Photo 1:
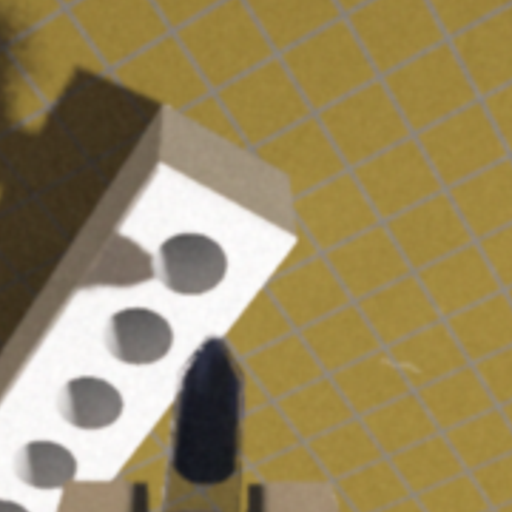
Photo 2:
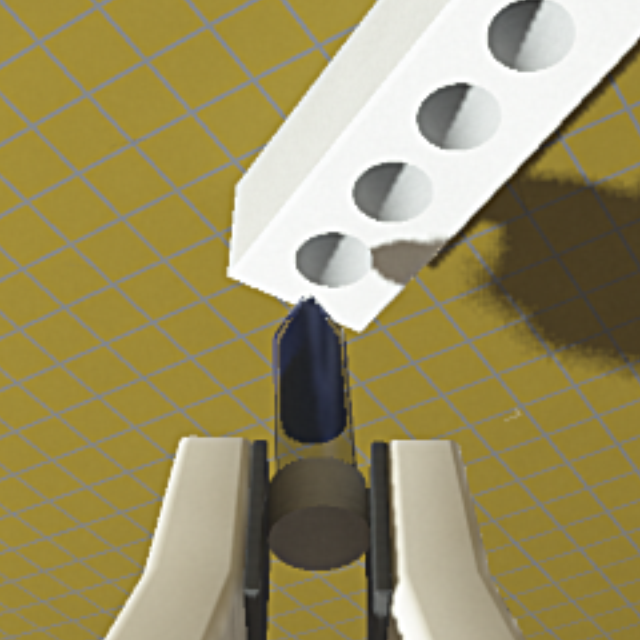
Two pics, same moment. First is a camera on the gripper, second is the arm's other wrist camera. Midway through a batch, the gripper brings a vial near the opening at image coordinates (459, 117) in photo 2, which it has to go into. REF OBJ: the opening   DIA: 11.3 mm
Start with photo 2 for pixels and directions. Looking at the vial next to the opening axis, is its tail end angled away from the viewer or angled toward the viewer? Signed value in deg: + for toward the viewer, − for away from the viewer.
8
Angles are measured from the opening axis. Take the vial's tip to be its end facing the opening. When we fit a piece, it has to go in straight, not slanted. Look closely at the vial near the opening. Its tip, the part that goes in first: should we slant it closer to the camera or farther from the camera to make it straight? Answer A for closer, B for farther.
A
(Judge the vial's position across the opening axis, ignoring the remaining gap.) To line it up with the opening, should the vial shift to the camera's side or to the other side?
the camera's side
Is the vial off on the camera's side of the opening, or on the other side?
the other side
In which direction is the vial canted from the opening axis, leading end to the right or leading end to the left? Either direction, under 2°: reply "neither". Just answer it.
left
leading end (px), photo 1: [213, 338]
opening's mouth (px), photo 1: [89, 403]
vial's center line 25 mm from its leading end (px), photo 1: [203, 477]
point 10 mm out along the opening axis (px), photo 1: [83, 445]
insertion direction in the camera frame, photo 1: [0.00, -0.53, 0.85]
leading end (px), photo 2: [307, 301]
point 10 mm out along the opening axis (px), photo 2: [465, 167]
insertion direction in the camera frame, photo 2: [0.01, -0.68, 0.74]
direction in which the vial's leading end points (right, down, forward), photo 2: [-0.05, -0.57, 0.82]
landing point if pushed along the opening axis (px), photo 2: [309, 238]
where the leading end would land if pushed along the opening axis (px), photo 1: [213, 290]
